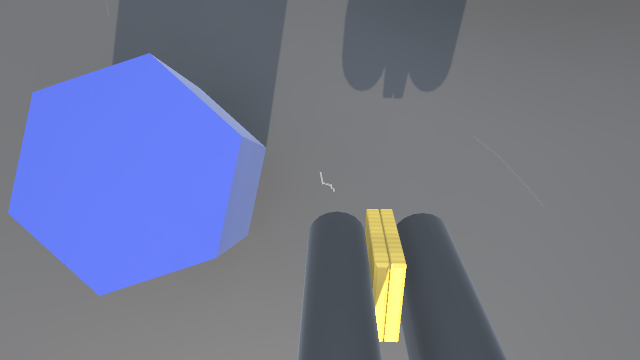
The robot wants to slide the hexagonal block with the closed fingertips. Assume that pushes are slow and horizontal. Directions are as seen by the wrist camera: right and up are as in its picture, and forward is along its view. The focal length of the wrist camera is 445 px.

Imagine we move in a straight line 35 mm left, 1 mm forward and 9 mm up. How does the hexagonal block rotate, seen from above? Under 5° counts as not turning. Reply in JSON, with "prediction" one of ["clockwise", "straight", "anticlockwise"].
{"prediction": "straight"}

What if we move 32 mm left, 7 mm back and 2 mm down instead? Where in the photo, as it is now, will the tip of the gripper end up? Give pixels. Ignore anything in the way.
(206, 261)

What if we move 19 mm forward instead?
(366, 232)
